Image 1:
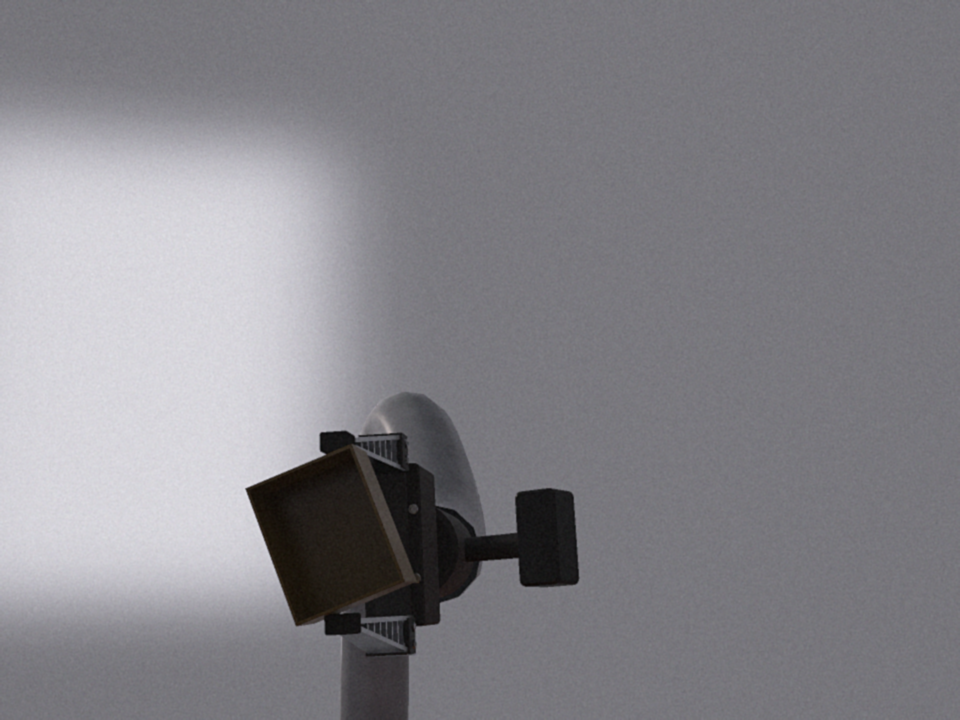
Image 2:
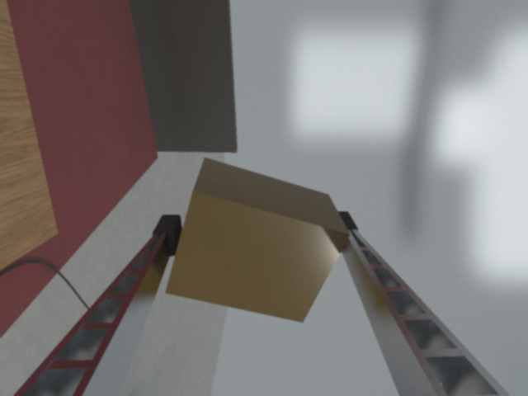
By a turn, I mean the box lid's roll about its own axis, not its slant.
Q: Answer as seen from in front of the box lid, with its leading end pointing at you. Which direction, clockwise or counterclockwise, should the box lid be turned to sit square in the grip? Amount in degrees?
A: 19.2° clockwise
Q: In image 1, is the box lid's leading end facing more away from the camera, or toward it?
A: toward
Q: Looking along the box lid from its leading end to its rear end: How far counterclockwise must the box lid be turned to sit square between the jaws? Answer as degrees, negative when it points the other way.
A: -19.2
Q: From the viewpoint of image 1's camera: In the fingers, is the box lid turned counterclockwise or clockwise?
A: counterclockwise
